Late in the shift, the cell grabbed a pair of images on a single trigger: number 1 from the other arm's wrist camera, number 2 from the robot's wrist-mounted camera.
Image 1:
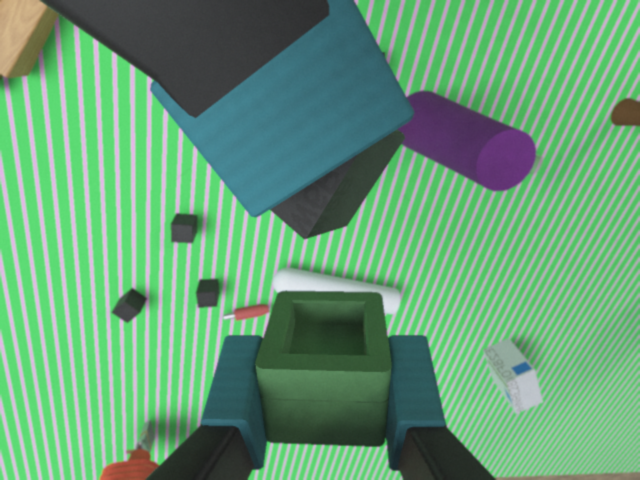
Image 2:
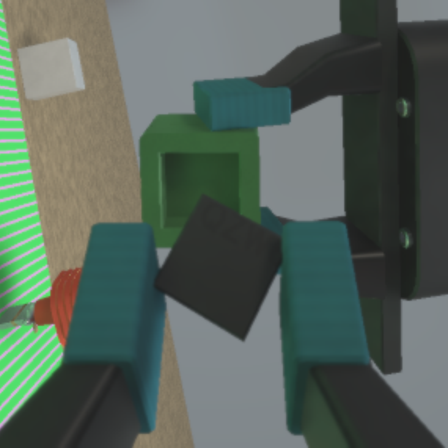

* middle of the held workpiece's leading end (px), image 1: [295, 207]
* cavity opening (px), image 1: [326, 324]
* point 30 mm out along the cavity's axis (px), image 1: [324, 209]
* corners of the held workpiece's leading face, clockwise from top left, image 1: [242, 186], [289, 183], [342, 227], [303, 239]
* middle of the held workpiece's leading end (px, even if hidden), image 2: [226, 274]
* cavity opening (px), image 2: [200, 191]
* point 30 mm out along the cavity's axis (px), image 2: [189, 243]
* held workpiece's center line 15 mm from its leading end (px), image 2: [223, 267]
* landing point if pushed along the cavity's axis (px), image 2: [230, 209]
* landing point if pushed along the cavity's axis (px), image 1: [303, 345]

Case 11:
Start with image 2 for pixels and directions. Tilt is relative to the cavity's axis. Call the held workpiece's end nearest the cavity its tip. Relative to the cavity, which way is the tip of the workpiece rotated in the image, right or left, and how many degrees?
Right, 4.4 degrees

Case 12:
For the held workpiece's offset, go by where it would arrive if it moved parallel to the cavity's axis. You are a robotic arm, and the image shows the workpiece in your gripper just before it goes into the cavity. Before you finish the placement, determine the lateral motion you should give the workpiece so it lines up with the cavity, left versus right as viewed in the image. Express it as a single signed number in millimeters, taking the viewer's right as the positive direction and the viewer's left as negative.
-8 mm

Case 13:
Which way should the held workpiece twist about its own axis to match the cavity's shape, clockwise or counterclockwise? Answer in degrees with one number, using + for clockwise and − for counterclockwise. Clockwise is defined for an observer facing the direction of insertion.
-28.7

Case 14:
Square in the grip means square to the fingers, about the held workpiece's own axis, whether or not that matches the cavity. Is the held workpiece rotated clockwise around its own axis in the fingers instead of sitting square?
yes

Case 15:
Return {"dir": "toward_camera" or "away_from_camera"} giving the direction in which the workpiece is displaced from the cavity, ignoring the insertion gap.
{"dir": "away_from_camera"}

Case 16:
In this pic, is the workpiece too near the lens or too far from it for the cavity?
Too far

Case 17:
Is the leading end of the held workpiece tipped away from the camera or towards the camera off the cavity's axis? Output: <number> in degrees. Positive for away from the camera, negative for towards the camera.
30.3

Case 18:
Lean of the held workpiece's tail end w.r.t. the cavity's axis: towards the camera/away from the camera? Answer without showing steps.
towards

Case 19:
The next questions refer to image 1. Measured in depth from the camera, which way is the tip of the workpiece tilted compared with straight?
Away from the camera

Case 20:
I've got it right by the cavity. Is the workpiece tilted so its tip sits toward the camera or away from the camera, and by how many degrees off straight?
Tip away from the camera, 3.6°

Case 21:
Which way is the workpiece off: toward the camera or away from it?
Toward the camera, 7 mm.
